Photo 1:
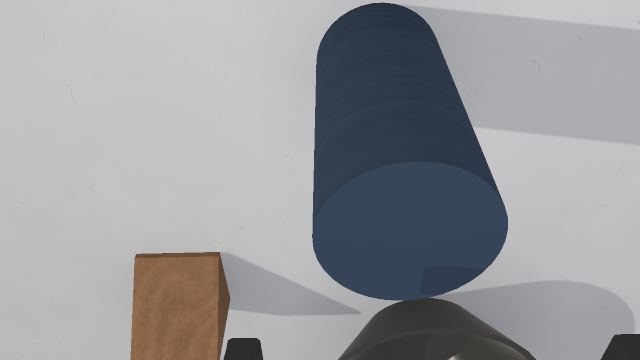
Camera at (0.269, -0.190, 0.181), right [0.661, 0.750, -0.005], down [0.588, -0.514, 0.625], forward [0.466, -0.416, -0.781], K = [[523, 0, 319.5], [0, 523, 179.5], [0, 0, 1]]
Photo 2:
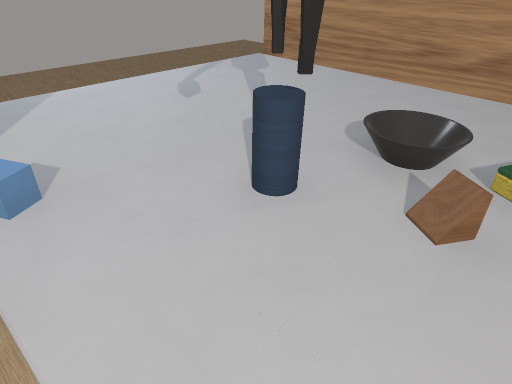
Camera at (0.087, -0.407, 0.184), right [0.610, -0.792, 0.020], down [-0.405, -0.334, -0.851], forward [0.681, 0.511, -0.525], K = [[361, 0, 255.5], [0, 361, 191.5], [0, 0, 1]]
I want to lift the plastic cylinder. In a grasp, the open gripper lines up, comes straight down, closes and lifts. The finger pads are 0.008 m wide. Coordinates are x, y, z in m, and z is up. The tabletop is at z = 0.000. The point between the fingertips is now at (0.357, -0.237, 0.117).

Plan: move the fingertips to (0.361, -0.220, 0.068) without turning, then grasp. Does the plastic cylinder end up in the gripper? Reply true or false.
false

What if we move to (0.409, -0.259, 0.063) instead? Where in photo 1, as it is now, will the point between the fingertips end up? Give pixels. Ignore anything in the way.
(437, 301)
